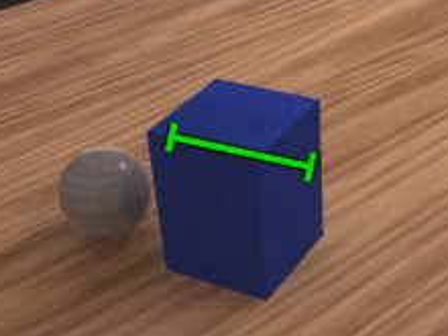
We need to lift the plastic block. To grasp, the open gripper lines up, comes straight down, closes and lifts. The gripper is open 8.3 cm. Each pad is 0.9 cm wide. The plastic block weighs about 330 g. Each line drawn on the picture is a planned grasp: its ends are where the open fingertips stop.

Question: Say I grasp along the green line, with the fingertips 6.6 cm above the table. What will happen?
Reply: It's held firmly, and lifts cleanly.
